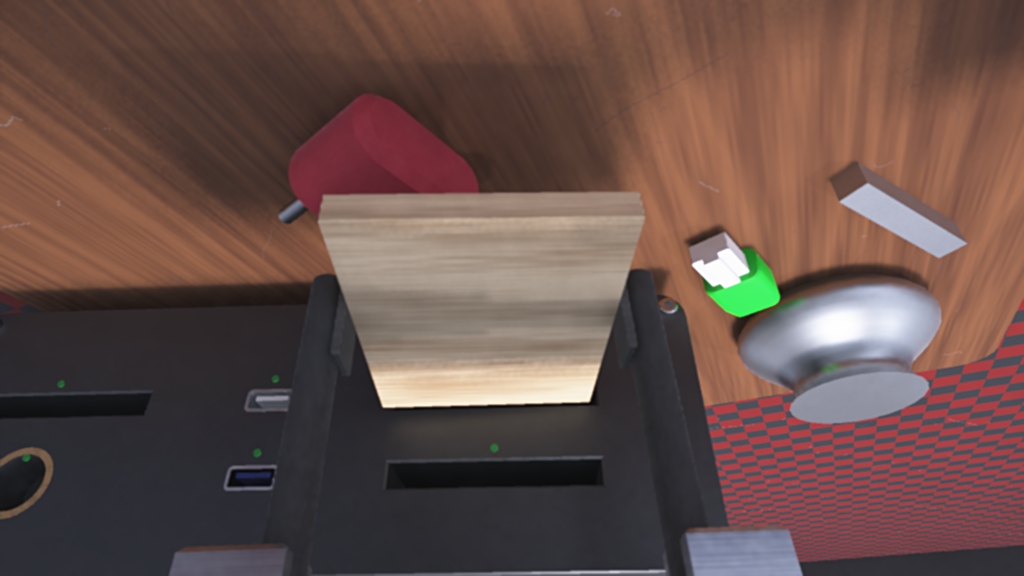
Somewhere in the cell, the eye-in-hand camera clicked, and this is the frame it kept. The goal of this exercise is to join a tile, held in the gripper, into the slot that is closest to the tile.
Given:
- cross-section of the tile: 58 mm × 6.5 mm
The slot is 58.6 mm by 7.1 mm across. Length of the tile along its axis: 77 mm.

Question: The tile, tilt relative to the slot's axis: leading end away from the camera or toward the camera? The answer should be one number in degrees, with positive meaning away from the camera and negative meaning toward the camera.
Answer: -1
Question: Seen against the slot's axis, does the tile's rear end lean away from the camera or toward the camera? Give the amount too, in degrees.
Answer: Away, 1°
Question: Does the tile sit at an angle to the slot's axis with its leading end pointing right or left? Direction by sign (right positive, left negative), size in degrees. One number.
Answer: -4
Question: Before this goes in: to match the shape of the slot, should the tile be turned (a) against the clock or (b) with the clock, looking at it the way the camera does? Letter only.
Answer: b
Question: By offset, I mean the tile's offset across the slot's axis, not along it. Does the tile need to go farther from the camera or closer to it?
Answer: Farther from the camera, by 1.1 mm.
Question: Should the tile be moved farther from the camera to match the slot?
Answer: Yes
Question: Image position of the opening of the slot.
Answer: (495, 394)
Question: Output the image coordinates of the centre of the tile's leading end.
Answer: (486, 394)
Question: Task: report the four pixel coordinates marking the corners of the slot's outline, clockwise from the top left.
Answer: (396, 386), (594, 381), (596, 403), (394, 408)
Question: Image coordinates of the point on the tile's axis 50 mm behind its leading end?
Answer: (484, 291)
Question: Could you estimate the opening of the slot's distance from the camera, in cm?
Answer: 17.4 cm
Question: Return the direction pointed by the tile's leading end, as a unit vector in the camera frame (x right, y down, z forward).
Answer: [-0.03, 0.59, 0.81]
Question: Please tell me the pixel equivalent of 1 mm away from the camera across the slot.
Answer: 3.2
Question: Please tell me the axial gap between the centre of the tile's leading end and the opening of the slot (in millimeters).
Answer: 3.9 mm
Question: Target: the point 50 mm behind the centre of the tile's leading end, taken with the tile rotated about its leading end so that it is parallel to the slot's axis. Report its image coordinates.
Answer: (467, 297)
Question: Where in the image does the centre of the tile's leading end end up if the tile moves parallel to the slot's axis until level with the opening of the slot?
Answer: (487, 399)
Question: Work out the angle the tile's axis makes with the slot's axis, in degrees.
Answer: 4°
